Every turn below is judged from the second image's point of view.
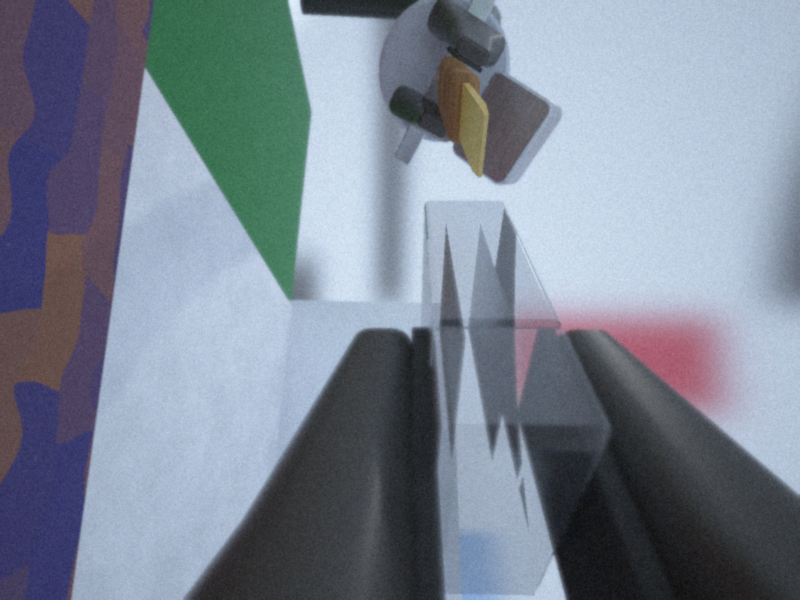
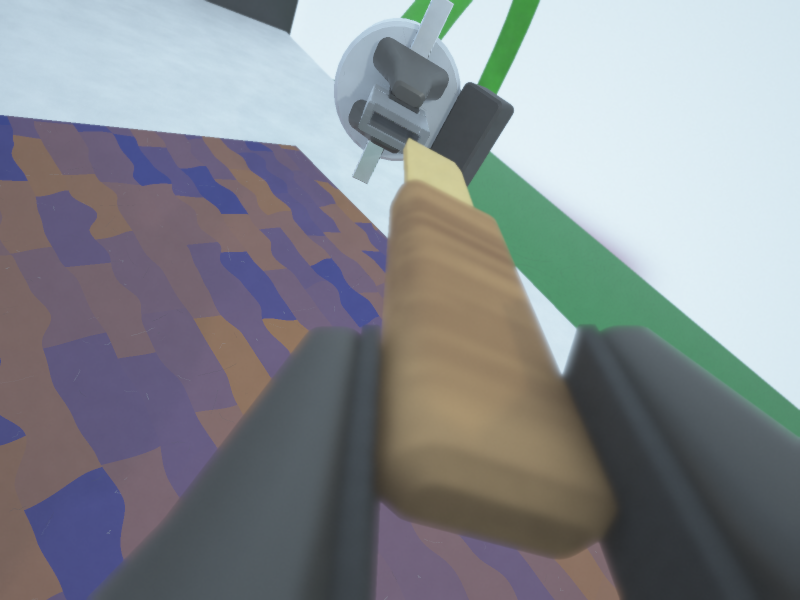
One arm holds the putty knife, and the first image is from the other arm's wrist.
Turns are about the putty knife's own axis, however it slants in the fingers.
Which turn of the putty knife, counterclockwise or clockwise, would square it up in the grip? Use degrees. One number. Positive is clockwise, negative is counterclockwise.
-28

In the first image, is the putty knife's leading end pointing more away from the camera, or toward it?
toward

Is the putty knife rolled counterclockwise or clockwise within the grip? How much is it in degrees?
clockwise, 28 degrees
